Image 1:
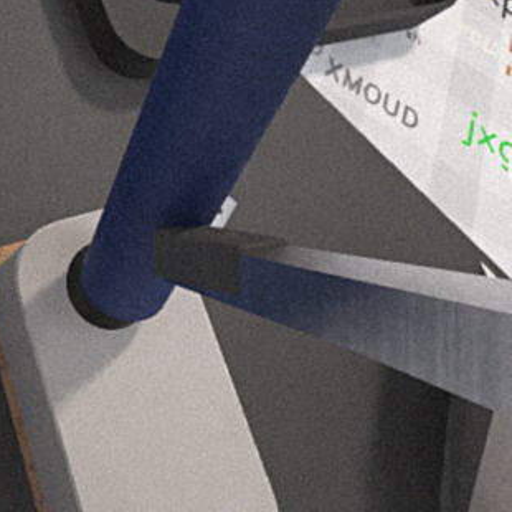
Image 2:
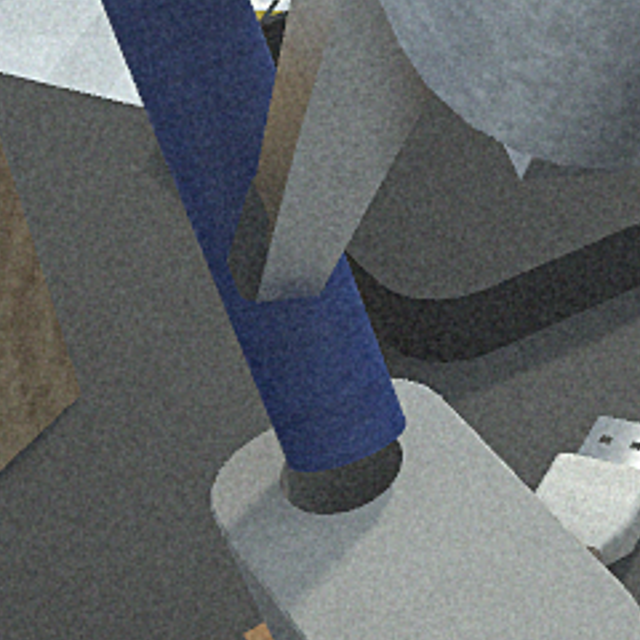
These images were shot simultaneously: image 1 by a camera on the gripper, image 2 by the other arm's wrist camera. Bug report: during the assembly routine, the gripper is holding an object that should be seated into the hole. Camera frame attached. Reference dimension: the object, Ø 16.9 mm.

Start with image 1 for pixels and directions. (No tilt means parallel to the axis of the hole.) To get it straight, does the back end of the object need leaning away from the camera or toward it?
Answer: Toward the camera
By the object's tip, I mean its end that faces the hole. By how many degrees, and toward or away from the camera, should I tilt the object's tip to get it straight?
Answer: 7.6 degrees, away from the camera.
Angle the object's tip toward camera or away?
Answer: away
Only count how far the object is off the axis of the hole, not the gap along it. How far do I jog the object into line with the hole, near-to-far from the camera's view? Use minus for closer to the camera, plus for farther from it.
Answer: -2.0 mm
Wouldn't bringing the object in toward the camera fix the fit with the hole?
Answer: Yes
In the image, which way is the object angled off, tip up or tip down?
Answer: Tip down
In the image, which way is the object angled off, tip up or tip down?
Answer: Tip down
